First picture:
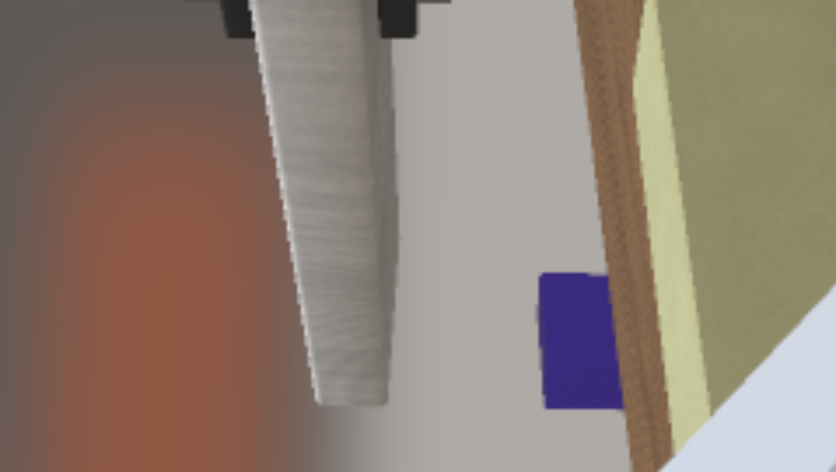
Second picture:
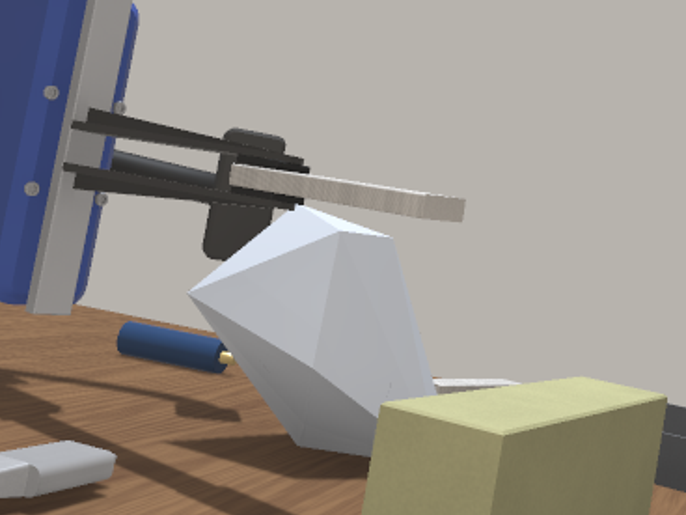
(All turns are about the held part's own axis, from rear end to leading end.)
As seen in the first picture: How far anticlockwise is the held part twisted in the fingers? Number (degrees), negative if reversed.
-3

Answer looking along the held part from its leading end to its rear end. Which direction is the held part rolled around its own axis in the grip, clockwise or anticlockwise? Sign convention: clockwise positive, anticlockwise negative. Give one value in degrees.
-3
